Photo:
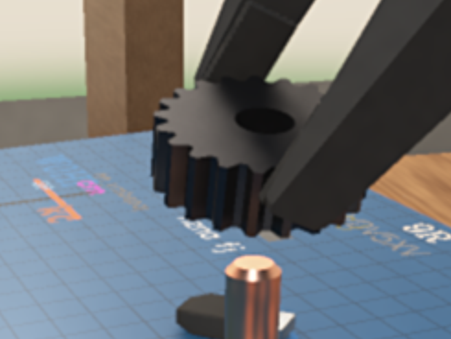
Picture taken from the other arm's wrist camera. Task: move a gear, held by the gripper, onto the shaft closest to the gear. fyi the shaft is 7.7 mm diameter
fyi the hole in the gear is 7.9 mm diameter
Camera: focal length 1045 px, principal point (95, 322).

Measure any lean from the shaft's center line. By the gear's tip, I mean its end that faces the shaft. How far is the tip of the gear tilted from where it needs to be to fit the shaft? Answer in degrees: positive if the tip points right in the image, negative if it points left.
-4.8°

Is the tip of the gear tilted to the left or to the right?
The tip is tilted to the left.

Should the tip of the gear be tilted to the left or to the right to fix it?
The tip should be tilted to the right.

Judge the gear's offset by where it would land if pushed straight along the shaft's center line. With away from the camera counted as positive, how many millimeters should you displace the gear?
-1 mm

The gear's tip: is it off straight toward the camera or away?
Away, by 12.0°.

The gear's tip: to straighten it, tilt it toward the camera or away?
Toward, by 12.0°.

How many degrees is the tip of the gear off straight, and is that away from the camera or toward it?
12.0°, away from the camera
